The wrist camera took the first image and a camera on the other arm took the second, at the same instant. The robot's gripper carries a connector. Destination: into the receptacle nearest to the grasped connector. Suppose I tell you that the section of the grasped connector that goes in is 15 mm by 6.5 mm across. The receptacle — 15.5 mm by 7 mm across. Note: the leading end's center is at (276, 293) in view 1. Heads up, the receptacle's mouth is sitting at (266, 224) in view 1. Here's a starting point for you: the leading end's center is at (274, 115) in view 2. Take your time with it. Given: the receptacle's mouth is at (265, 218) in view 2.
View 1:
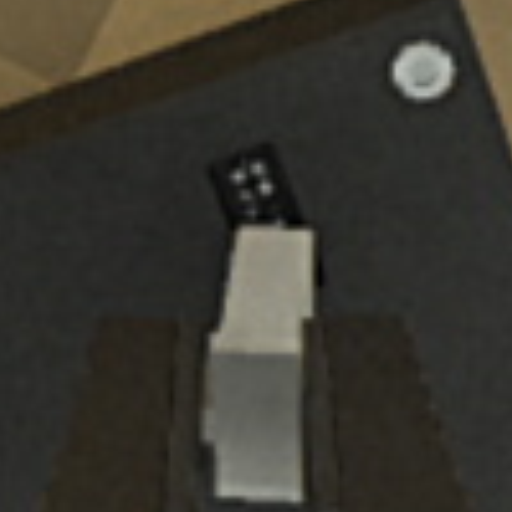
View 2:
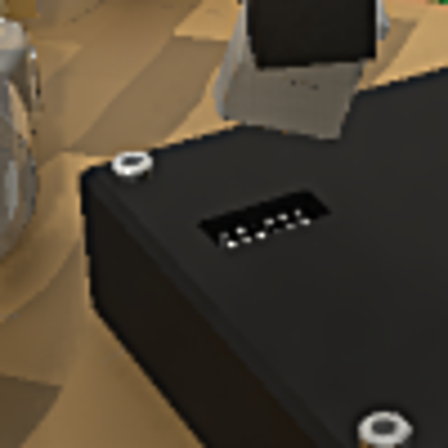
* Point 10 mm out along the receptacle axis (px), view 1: (267, 260)
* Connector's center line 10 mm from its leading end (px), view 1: (265, 368)
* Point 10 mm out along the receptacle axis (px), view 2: (261, 147)
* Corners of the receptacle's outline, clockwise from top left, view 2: (195, 222), (306, 188), (334, 213), (220, 249)
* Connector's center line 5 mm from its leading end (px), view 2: (286, 82)
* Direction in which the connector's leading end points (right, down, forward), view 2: [-0.35, 0.80, 0.49]
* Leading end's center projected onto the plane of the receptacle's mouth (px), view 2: (278, 213)
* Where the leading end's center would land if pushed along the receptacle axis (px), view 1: (274, 241)
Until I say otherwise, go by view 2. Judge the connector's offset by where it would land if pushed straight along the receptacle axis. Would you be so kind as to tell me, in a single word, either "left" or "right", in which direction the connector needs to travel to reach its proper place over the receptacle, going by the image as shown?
left
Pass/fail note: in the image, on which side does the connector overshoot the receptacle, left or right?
Right
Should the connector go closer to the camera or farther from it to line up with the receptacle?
Closer
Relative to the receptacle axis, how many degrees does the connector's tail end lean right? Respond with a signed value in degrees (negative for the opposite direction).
+20
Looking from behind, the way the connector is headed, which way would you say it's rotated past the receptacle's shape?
Clockwise.
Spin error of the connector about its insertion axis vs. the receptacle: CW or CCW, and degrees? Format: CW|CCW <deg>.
CW 20
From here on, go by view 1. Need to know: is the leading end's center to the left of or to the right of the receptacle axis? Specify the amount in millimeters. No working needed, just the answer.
0.7 mm right
